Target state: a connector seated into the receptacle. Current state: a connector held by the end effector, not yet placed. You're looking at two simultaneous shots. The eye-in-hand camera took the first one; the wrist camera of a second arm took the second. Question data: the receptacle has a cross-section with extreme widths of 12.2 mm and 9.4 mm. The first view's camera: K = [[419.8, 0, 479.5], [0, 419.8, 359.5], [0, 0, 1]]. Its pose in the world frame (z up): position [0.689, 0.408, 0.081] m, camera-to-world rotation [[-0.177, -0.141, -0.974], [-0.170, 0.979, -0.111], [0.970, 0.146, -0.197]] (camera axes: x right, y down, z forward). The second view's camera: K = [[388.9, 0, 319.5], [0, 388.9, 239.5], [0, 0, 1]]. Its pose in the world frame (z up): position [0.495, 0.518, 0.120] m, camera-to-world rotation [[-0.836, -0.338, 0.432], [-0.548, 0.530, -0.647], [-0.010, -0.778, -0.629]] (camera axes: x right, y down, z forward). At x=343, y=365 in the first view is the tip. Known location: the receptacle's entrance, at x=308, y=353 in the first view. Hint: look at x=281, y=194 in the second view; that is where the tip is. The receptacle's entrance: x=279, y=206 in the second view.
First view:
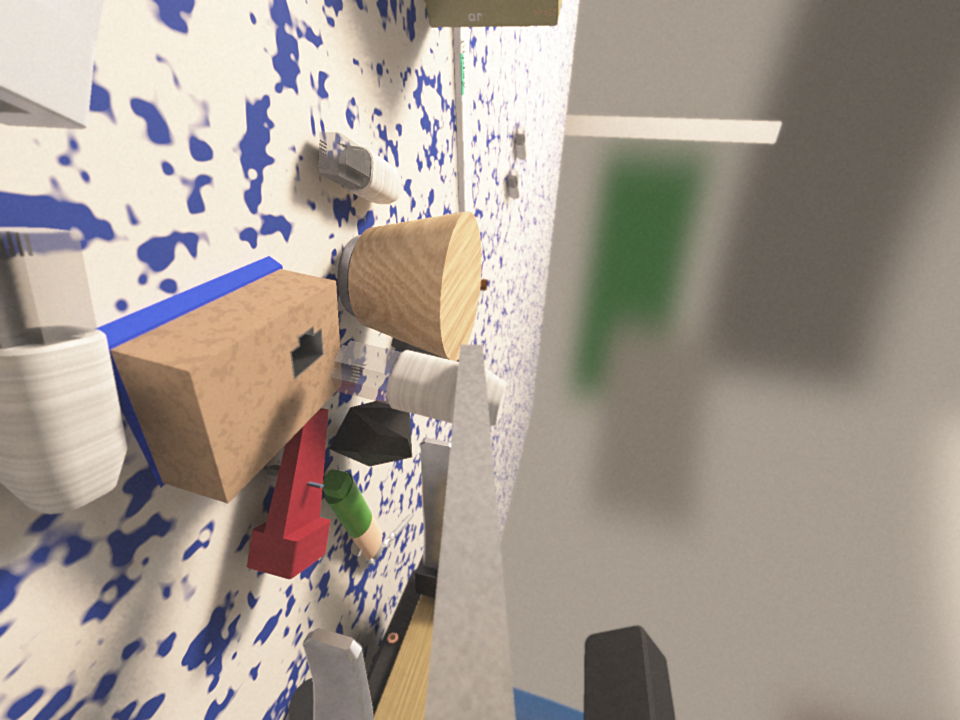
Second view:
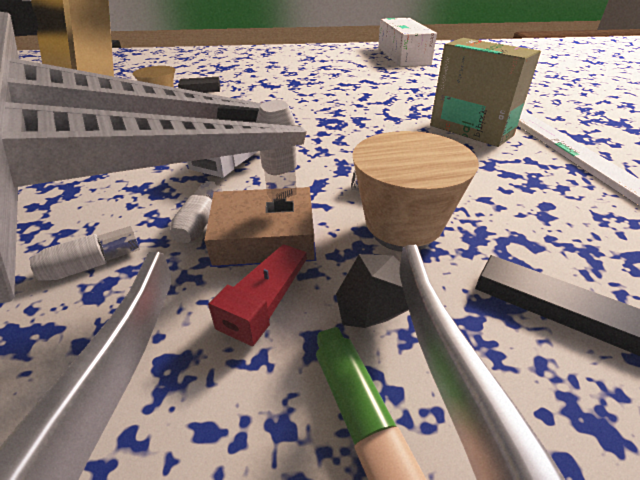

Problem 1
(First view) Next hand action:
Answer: Twist the connector 23° clockwise, as seen from its tail end. Shift the connector 1 mm toward the top of the picture and 3 mm to the near side. Then push it straight in.
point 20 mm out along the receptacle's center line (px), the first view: x=381, y=371
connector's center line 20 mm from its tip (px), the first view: x=416, y=383
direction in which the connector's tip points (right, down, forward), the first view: [-0.96, -0.22, 0.15]
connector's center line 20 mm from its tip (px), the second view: x=278, y=156
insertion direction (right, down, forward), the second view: [0.00, 0.71, 0.70]
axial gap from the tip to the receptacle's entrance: 9 mm
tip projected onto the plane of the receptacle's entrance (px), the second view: x=283, y=209
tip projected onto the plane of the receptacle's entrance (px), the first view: x=312, y=357
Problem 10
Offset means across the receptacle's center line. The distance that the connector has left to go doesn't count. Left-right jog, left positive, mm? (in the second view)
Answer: 1 mm
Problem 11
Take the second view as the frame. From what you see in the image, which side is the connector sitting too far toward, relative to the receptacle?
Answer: The right
